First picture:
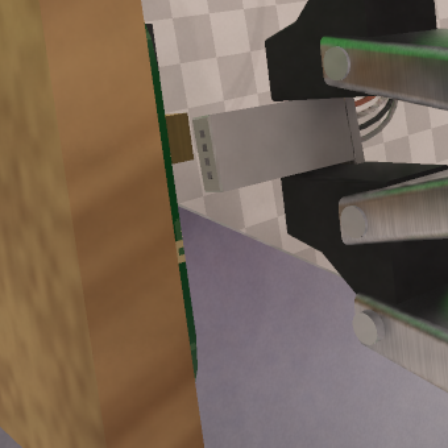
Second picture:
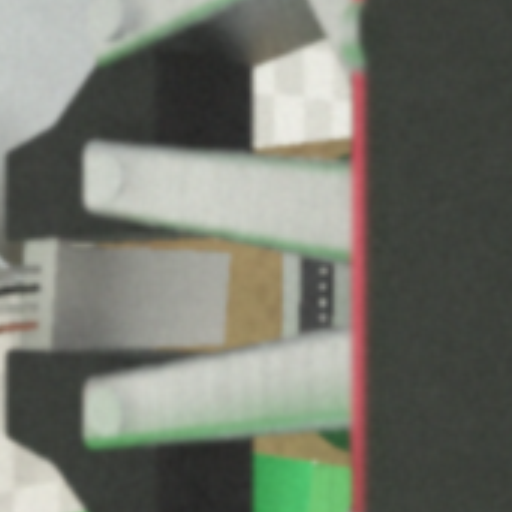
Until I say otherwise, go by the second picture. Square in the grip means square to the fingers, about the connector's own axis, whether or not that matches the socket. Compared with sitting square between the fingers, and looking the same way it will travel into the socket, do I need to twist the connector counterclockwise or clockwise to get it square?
counterclockwise
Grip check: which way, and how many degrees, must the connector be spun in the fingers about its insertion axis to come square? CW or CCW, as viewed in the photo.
CCW 5°
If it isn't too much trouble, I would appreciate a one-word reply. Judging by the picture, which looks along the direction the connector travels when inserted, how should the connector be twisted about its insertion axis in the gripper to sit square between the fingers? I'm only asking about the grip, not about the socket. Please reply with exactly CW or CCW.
CCW
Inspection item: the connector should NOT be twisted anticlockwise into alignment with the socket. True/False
False
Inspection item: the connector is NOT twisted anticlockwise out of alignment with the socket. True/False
True
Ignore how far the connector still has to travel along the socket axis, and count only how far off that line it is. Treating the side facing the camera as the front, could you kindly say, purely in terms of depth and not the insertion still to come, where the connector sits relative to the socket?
Behind it
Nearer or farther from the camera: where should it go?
nearer
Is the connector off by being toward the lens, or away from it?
Away from the lens, 3.9 mm.
